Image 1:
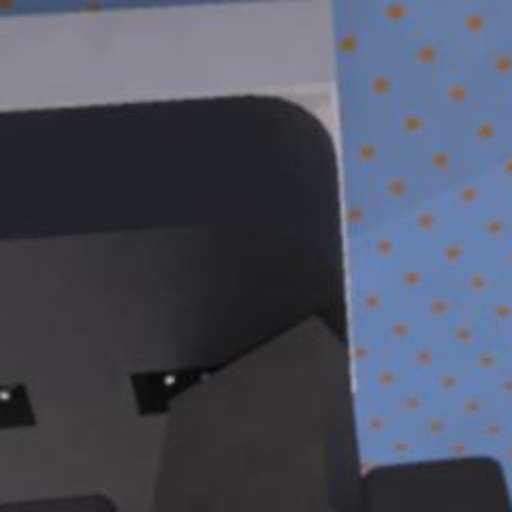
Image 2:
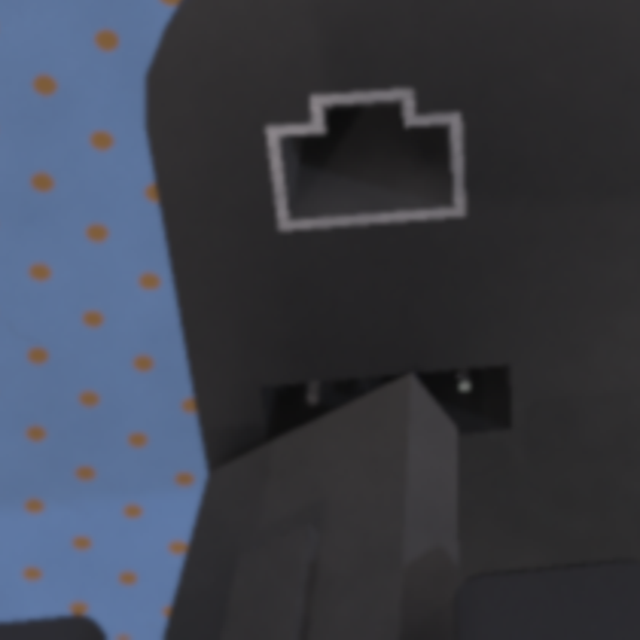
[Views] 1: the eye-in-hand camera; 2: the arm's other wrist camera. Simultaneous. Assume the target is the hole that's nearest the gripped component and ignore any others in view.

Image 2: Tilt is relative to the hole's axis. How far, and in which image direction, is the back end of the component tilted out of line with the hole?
3° to the left
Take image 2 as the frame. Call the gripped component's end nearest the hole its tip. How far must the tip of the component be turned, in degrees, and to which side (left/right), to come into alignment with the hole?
3 degrees, left
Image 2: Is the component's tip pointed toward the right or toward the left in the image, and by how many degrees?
Toward the right, 3°
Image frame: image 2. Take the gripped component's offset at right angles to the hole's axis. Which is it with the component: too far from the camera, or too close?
Too far from the camera, 3.2 mm.
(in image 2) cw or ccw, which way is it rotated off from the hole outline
ccw
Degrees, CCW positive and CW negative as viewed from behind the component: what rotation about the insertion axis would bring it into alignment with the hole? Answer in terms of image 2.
-29°
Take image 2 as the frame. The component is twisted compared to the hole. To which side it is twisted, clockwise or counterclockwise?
Counterclockwise
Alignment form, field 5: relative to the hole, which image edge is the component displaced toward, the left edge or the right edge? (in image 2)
Left edge
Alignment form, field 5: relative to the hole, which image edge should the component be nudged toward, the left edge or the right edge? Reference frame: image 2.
Right edge
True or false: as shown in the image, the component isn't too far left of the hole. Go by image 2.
False
